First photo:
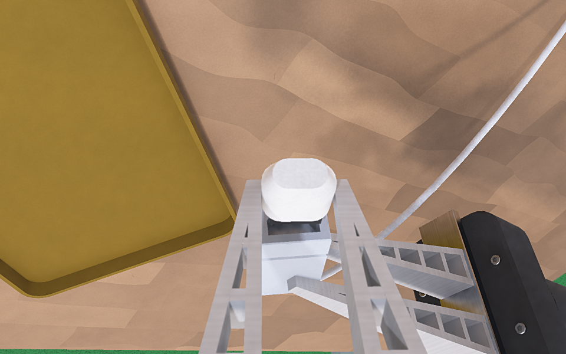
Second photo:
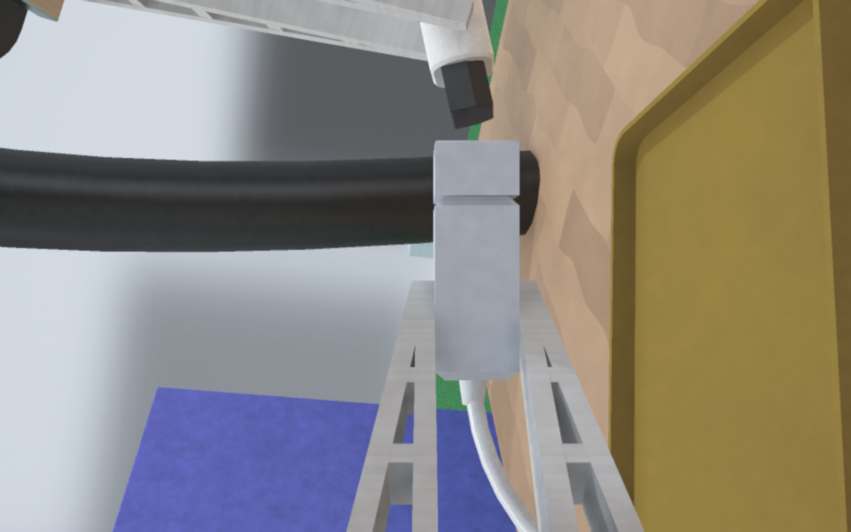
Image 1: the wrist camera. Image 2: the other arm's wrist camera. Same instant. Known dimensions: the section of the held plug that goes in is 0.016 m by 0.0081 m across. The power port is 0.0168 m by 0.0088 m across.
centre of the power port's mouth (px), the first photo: (292, 221)
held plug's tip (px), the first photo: (294, 211)
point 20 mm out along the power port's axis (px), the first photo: (298, 187)
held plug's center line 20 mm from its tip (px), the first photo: (297, 188)
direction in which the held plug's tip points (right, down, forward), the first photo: [-0.03, 0.38, 0.92]
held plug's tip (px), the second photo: (473, 117)
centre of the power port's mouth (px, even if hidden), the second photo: (473, 148)
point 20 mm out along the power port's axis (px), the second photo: (473, 44)
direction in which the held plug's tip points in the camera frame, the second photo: [0.21, 0.98, -0.05]
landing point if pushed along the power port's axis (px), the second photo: (473, 148)
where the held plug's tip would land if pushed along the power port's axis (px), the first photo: (293, 221)

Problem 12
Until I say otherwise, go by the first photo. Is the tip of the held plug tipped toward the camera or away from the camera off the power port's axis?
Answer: away

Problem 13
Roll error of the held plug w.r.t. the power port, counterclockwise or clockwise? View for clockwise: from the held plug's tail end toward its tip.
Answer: clockwise

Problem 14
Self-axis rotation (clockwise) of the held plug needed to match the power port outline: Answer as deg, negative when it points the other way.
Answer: -5

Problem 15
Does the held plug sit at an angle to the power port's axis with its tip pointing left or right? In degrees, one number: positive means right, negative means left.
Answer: 0
